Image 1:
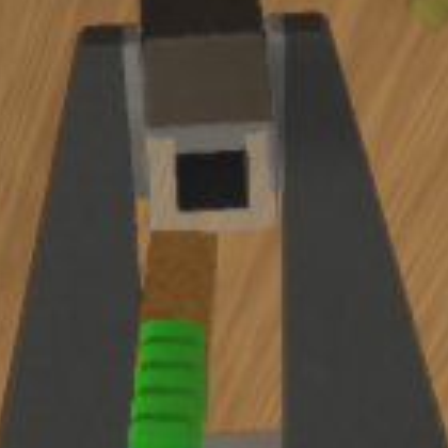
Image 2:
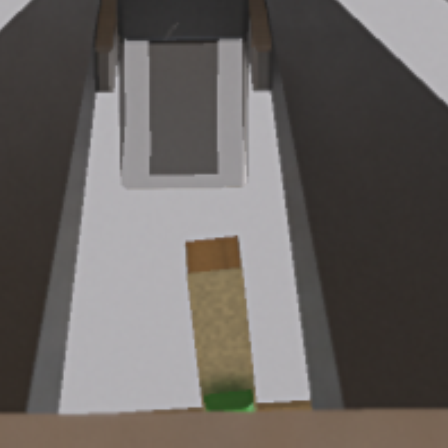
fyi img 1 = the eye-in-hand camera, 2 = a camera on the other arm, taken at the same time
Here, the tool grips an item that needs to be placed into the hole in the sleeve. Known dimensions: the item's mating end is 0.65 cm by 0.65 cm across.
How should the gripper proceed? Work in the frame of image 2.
Tilt the item's rear end 6° left, pivoting on its tip. Move the item 3.3 mm left and 1.7 mm to the near side. Then guide it straight in.
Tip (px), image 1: (184, 255)
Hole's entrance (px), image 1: (212, 181)
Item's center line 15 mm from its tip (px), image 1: (174, 361)
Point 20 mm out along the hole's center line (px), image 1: (222, 305)
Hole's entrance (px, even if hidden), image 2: (183, 155)
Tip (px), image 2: (213, 254)
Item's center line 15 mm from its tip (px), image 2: (225, 363)
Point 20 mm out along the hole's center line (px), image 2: (184, 306)
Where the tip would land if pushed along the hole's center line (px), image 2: (213, 147)
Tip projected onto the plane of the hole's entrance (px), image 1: (179, 170)

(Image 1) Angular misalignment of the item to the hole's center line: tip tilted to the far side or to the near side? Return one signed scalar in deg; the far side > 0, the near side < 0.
-1
